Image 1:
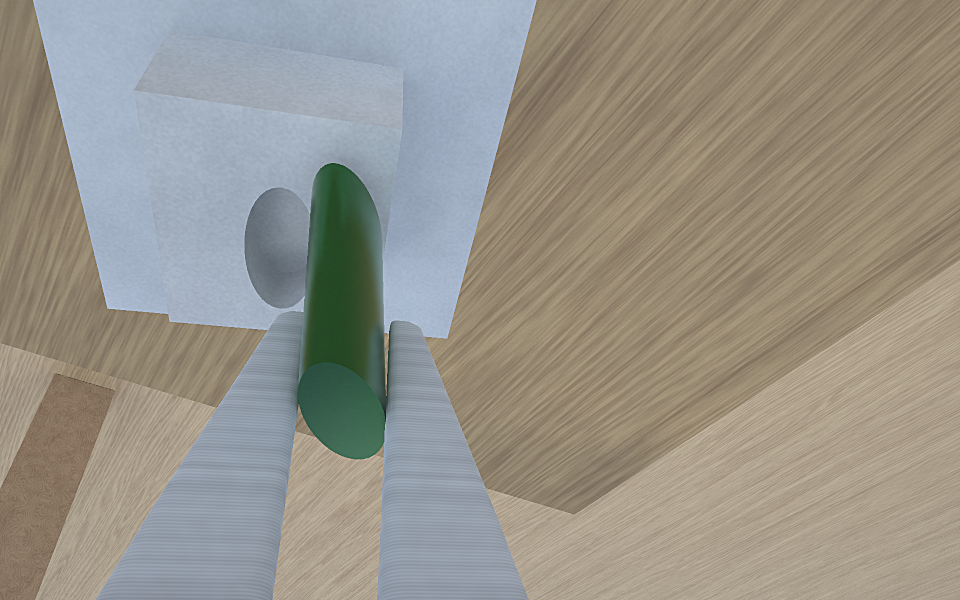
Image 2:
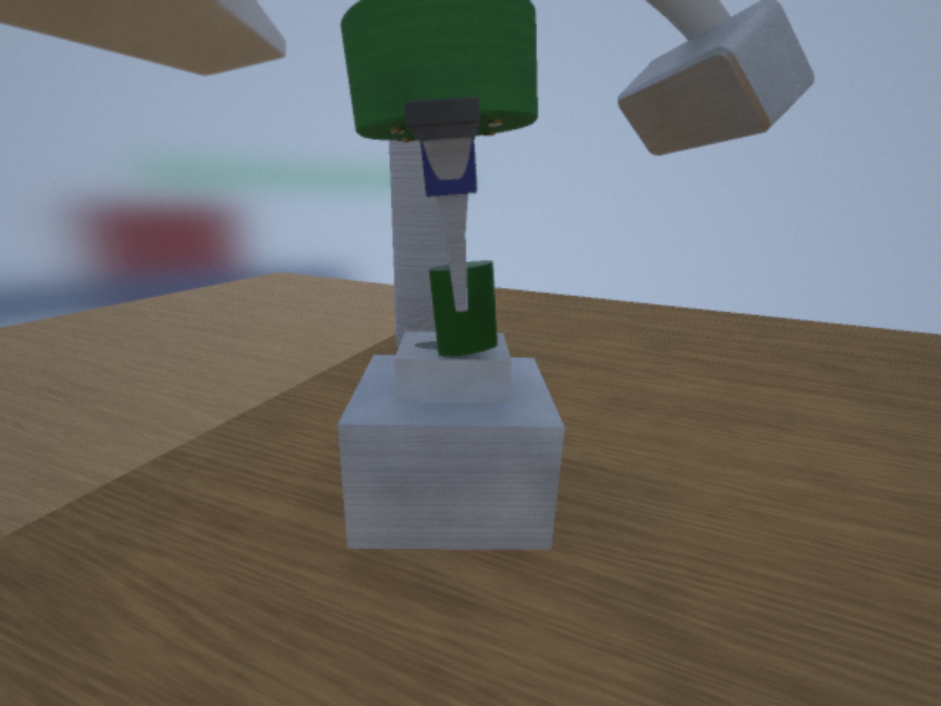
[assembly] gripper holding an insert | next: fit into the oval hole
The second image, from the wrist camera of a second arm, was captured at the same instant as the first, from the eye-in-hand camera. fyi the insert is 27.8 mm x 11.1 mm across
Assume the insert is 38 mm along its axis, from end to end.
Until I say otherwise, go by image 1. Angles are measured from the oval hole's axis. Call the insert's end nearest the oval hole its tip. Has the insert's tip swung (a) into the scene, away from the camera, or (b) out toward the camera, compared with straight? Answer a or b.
b
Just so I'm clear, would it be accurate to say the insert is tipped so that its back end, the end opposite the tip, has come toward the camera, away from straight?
No
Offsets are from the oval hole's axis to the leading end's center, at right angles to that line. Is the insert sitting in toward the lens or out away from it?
in
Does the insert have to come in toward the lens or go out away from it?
out
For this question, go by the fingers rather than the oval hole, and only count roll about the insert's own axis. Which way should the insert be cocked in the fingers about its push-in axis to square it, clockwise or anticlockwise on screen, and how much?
clockwise, 15°
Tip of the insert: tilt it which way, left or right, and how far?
4° to the right
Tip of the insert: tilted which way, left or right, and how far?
4° to the left
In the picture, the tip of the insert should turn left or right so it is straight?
right
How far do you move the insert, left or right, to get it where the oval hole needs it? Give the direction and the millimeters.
10.9 mm left
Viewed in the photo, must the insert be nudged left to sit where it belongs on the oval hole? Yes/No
Yes
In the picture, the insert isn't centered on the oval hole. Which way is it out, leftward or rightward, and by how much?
Rightward, 10.9 mm
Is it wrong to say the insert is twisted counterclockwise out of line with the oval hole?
No
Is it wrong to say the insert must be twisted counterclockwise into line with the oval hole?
Yes
